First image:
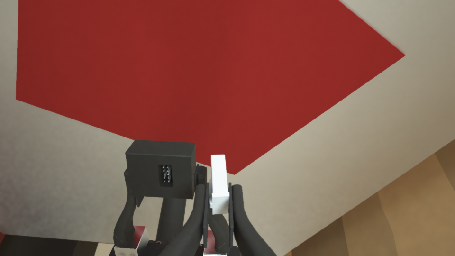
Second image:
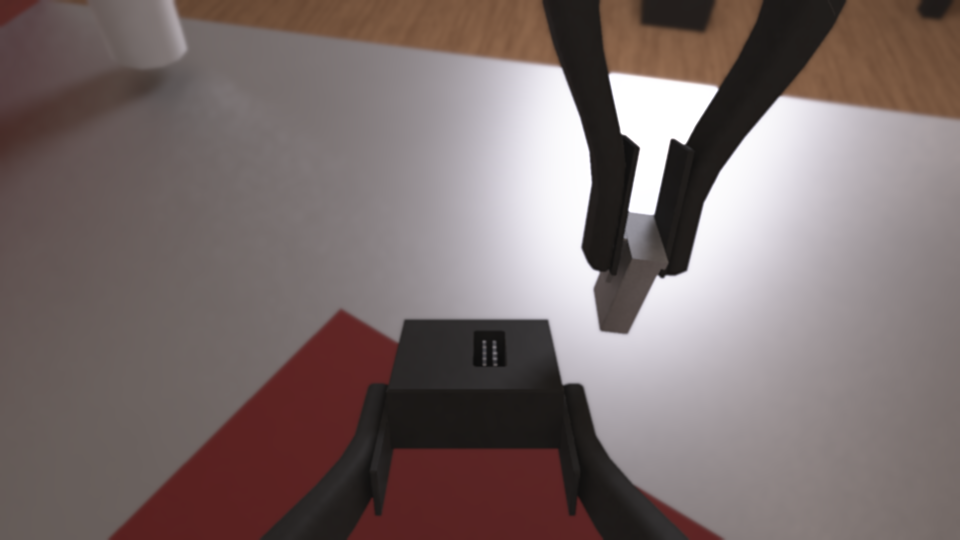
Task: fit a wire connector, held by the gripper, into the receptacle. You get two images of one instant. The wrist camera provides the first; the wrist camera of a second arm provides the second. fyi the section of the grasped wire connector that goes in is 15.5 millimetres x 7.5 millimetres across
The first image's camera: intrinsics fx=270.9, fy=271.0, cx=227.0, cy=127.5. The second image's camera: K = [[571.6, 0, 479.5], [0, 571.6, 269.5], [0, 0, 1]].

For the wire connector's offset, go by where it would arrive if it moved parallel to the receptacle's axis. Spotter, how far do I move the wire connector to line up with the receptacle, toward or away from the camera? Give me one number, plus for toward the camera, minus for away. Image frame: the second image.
+17 mm

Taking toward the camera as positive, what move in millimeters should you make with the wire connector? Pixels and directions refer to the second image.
17 mm

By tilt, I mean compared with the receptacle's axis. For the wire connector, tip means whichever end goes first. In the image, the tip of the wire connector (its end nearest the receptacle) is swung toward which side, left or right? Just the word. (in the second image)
left

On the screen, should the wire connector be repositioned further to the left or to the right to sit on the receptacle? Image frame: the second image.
It should be repositioned further to the left.

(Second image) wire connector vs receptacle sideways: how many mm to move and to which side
29 mm, left

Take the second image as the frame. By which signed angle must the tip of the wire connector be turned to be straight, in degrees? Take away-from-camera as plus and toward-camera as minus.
-18°
